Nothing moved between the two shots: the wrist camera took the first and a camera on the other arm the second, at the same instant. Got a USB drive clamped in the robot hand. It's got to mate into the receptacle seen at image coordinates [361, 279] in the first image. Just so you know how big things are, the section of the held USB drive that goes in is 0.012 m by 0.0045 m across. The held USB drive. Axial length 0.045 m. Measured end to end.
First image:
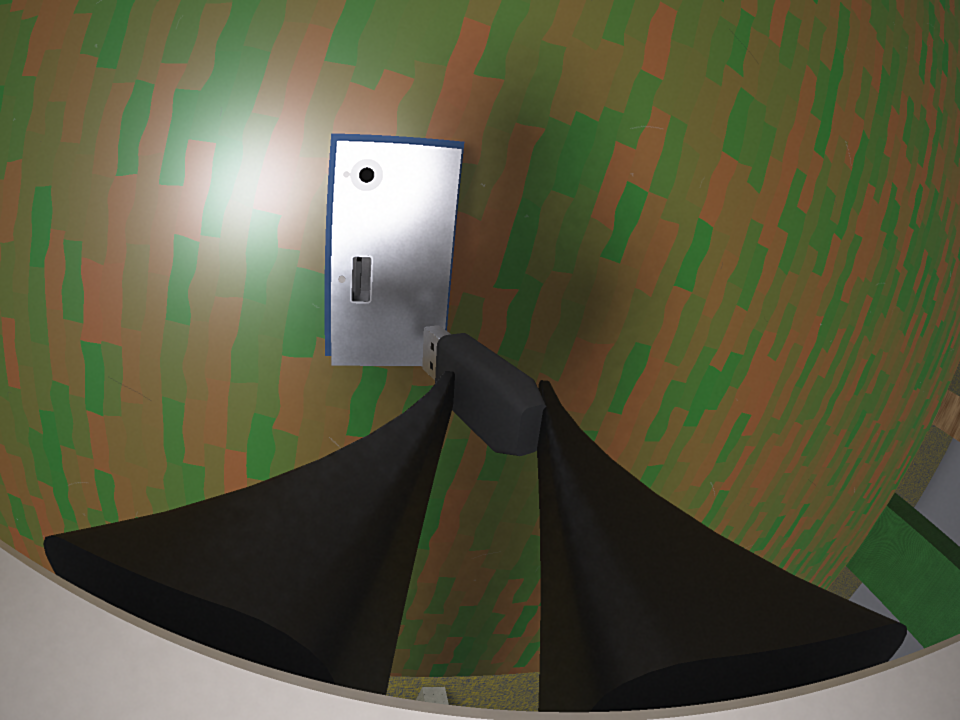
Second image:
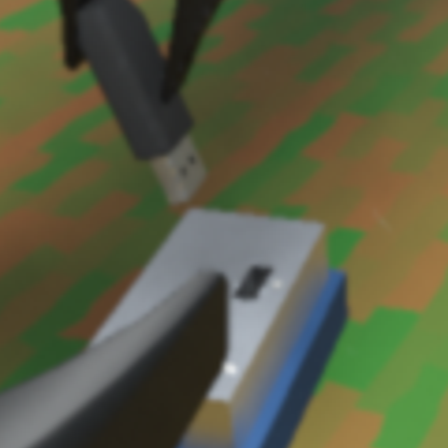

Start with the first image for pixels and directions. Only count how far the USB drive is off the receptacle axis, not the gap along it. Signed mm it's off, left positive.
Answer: -15 mm
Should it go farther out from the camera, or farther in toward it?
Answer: Farther in toward the camera, 18 mm.
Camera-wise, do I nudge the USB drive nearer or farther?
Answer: nearer
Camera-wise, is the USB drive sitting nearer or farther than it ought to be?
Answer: farther
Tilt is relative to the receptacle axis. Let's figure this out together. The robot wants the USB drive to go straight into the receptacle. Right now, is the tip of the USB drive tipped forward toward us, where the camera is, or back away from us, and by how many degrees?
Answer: Forward toward us, 4 degrees.
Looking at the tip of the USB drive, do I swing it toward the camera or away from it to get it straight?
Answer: Away
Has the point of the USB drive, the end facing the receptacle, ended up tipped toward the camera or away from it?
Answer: Toward the camera
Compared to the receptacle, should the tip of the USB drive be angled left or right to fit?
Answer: Right.
